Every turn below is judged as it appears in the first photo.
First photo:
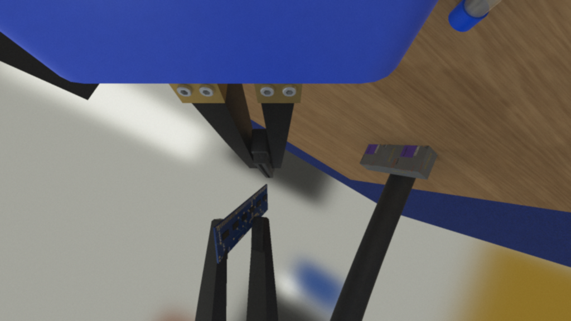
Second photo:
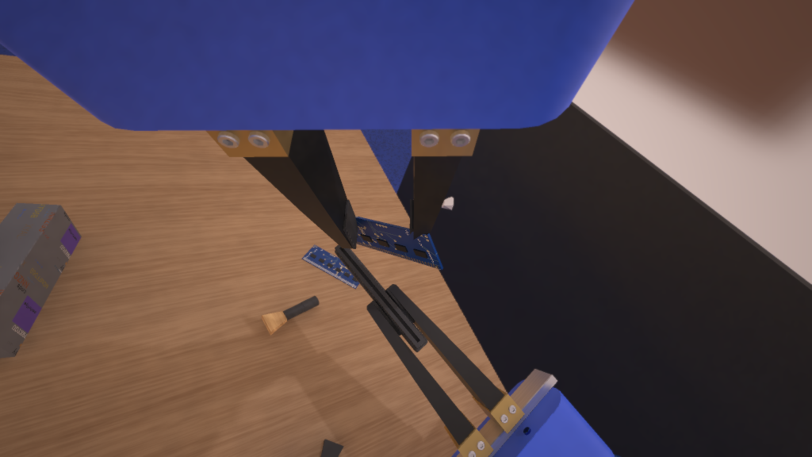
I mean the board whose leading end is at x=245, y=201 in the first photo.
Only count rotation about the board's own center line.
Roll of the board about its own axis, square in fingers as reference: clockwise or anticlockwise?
anticlockwise
